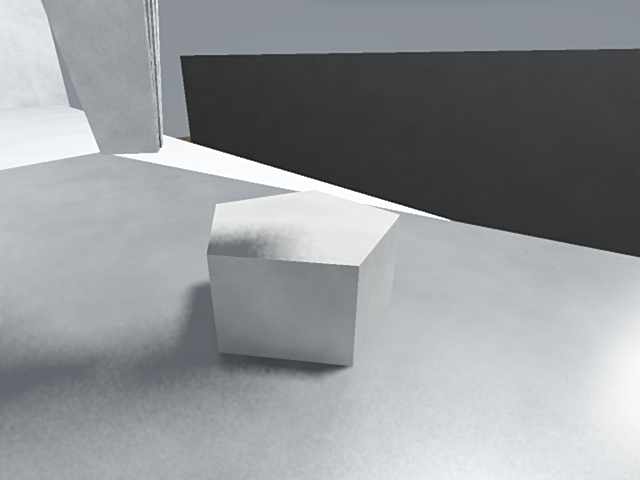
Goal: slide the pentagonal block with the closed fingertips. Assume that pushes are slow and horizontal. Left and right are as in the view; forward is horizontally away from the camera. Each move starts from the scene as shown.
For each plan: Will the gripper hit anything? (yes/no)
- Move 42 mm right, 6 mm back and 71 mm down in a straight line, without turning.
yes
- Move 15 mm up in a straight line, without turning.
no
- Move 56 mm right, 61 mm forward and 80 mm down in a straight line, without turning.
yes
